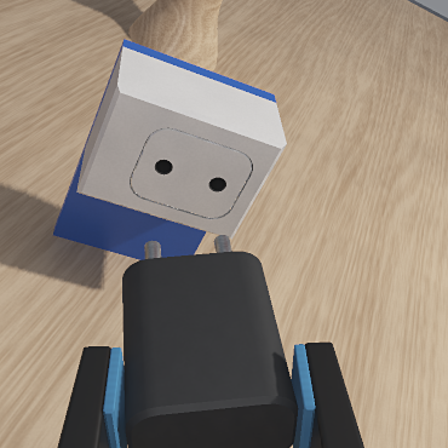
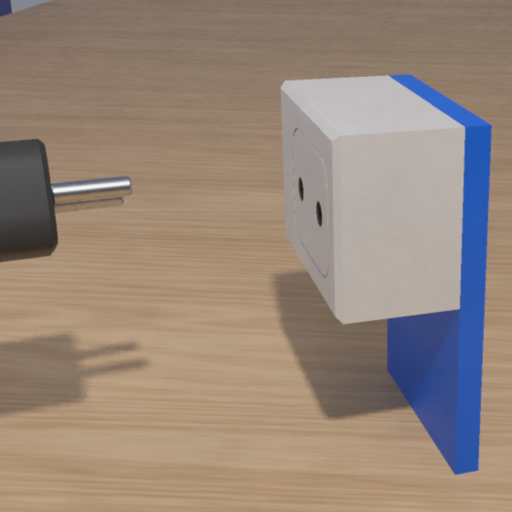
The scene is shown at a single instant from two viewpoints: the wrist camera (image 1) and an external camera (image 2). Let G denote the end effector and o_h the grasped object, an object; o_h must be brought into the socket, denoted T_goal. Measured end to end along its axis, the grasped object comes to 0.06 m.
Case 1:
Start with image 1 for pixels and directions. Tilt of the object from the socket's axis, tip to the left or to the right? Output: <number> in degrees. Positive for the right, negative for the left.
-4
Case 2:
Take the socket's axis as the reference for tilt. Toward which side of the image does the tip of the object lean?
Left
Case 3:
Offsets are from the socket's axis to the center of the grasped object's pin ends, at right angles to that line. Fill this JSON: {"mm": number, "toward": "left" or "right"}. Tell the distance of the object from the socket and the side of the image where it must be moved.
{"mm": 2, "toward": "right"}
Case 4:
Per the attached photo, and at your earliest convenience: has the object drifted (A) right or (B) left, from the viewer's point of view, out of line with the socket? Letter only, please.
B
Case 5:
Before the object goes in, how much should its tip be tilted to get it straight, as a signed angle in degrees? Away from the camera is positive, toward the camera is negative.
+2°
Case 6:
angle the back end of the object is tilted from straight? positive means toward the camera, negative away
-2°
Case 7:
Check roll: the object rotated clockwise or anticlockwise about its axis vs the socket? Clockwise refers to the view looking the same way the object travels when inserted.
Anticlockwise
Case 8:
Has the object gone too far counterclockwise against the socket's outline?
Yes
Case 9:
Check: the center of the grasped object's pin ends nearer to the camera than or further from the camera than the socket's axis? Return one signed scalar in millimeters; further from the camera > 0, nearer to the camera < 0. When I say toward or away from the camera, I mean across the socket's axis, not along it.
-6
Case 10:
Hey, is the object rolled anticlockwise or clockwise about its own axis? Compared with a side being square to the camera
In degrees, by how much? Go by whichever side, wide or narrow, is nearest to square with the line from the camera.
Clockwise, 4 degrees
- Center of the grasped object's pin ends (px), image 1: (187, 242)
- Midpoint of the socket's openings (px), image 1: (190, 176)
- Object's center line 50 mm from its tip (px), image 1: (208, 398)
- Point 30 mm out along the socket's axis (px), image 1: (193, 234)
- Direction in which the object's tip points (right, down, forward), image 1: [-0.10, -0.62, 0.78]
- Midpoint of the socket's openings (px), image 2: (309, 201)
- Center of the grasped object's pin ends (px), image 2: (126, 191)
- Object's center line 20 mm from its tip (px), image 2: (30, 201)
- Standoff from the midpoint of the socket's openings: 40 mm
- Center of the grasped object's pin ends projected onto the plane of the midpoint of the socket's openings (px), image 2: (305, 176)
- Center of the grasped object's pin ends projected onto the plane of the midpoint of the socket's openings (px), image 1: (185, 160)
